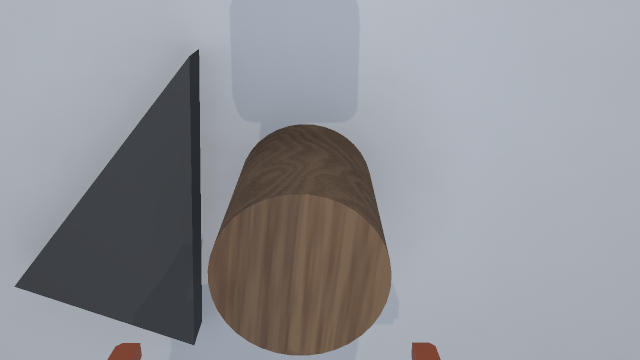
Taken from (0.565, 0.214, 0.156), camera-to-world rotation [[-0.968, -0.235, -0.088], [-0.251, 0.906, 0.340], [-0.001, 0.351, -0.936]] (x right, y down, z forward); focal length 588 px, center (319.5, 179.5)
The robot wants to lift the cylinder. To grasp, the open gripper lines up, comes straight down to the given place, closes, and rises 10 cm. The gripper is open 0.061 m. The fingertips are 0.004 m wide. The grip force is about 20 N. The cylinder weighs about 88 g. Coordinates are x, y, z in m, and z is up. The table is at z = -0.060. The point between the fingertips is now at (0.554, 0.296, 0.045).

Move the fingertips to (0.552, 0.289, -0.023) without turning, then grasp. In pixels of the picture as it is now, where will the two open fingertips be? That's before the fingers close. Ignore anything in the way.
(207, 205) and (393, 205)

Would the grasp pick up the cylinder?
Yes.
